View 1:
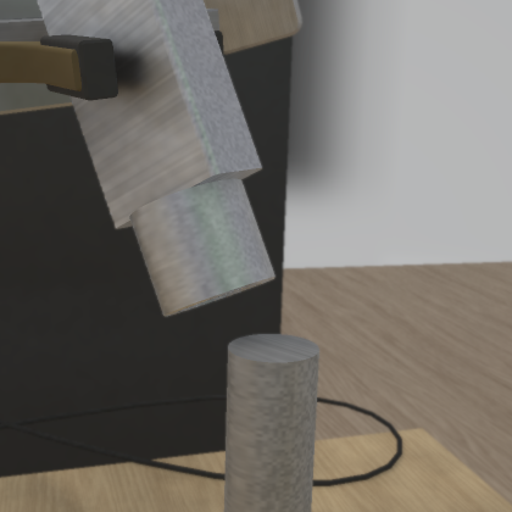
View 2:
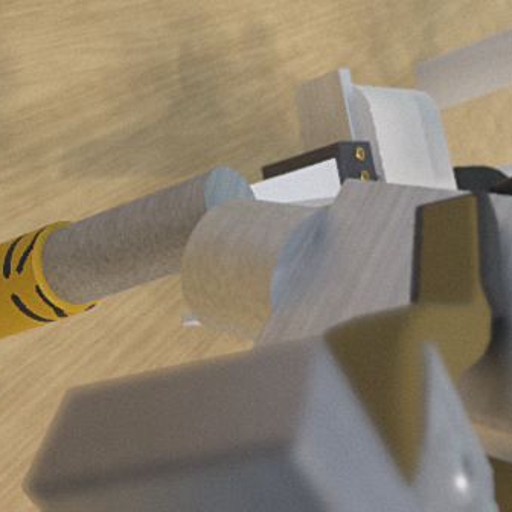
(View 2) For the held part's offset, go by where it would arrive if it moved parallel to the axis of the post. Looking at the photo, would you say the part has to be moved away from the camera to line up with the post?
Yes
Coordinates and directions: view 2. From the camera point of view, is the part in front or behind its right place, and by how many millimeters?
In front, 13.5 mm
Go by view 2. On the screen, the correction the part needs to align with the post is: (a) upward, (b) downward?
(a) upward
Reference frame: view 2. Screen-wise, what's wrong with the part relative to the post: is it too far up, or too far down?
It's too far down on the screen.
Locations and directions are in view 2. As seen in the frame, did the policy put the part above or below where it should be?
Below
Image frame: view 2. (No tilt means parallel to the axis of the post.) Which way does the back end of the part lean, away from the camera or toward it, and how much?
Toward the camera, 17 degrees.
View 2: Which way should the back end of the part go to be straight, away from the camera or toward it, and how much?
Away from the camera, 17 degrees.
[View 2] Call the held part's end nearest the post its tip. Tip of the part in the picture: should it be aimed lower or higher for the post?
lower
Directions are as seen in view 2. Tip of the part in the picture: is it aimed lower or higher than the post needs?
higher
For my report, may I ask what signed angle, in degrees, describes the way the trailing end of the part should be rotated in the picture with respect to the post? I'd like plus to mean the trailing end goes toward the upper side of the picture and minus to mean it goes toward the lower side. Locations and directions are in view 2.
+20°
